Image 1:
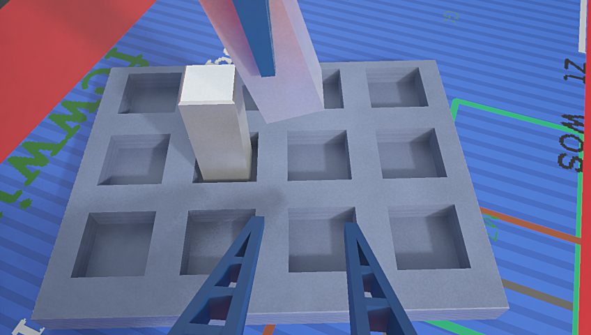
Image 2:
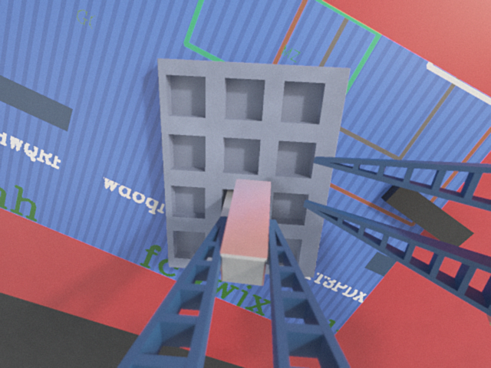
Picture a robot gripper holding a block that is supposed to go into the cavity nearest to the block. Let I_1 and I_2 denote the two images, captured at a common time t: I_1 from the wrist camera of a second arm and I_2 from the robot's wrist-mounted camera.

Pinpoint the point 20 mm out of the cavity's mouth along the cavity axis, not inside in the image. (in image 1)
(319, 125)

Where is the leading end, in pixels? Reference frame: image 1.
(295, 97)

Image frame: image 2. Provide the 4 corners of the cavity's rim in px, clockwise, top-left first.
(223, 137), (260, 139), (258, 175), (222, 172)

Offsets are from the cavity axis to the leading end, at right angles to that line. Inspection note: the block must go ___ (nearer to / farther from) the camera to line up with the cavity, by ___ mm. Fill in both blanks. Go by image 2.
Nearer to, 9.1 mm

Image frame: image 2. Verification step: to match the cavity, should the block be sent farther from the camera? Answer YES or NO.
NO

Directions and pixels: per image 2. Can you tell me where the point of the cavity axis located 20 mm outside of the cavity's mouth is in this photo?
(239, 163)

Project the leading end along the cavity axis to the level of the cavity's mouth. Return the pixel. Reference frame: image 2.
(253, 169)

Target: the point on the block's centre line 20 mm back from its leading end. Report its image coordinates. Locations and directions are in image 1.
(275, 53)

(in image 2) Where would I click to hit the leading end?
(252, 192)

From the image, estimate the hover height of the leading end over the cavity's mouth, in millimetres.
47.0 mm

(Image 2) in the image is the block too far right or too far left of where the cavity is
too far right

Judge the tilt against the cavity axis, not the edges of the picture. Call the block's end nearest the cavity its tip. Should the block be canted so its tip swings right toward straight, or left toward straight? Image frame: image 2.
Left

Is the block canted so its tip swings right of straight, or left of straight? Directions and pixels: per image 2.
Right

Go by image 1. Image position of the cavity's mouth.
(318, 154)

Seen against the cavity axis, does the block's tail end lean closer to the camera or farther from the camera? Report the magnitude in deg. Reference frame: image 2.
Farther, 17°

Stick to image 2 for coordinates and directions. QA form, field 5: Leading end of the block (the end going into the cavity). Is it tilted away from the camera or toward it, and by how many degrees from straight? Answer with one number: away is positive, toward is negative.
-17°

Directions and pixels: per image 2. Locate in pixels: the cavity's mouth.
(241, 156)

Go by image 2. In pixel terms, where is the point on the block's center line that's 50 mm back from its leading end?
(244, 260)

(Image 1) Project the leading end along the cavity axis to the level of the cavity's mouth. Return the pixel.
(297, 173)
